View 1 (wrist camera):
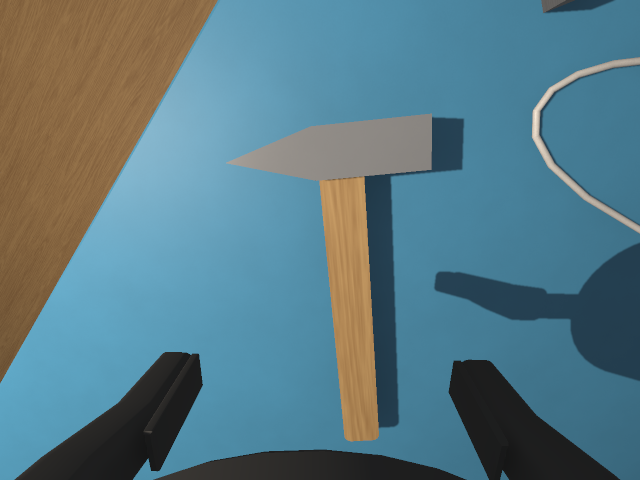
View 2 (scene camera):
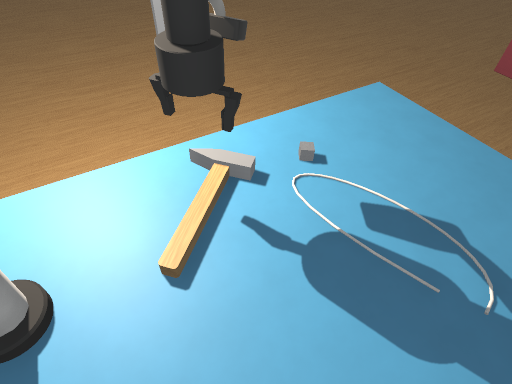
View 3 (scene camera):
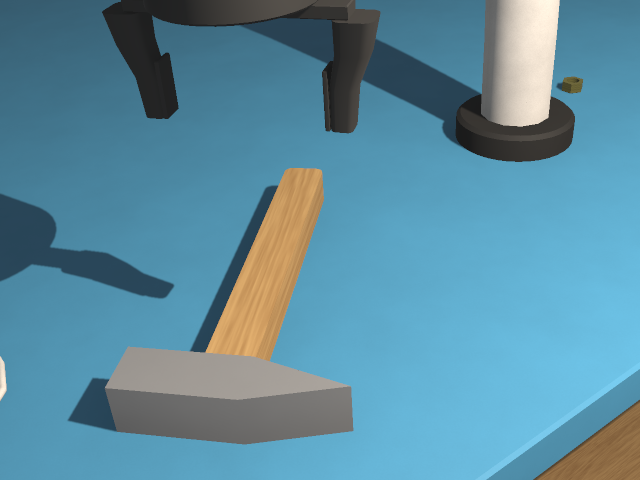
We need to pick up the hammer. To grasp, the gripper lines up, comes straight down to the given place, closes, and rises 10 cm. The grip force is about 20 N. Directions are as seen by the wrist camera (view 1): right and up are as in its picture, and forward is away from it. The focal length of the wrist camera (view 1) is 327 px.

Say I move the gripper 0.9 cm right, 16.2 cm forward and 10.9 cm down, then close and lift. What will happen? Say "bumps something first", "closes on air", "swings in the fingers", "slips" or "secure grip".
swings in the fingers

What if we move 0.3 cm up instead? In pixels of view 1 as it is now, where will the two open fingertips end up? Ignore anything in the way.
(201, 358) and (450, 364)

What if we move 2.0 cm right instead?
(267, 369) and (517, 375)
